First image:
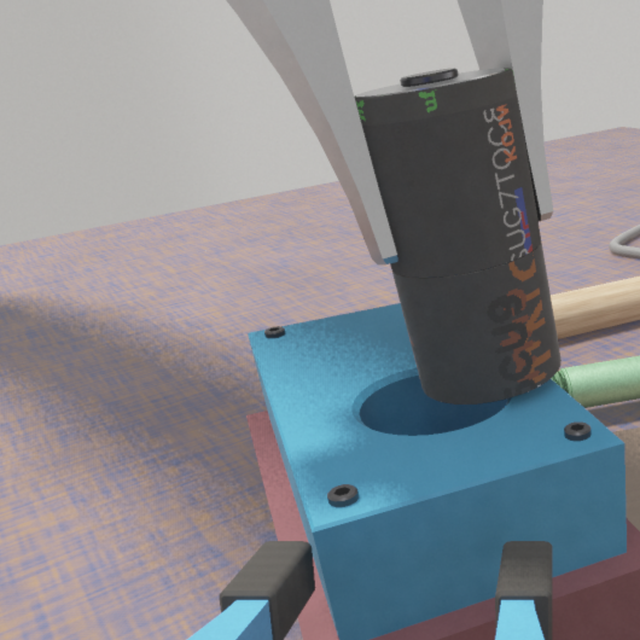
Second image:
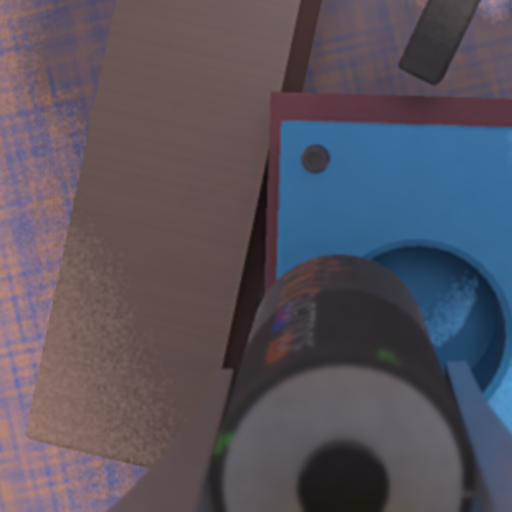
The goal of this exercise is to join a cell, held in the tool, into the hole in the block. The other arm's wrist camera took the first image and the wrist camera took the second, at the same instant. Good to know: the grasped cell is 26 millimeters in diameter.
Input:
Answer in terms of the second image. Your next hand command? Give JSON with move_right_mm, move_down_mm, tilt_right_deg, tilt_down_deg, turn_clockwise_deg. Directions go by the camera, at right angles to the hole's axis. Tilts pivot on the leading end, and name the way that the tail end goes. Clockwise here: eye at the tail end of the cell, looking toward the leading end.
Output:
{"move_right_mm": 11.8, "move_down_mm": -0.6, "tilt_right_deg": -5, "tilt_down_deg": -3, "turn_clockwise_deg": 0}
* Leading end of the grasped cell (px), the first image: (492, 373)
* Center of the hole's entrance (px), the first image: (433, 396)
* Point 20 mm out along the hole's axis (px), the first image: (417, 289)
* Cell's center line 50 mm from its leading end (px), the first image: (430, 81)
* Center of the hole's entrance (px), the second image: (417, 334)
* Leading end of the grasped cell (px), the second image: (338, 339)
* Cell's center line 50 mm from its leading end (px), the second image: (343, 483)
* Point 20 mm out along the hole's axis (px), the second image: (419, 369)
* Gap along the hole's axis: 1 mm
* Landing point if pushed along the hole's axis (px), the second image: (339, 337)
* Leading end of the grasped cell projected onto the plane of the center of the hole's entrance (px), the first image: (492, 380)

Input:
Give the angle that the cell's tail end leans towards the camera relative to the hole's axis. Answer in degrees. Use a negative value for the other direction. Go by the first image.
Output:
-1

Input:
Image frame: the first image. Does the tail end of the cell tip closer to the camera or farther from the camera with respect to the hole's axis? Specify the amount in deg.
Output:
Farther, 1 degree
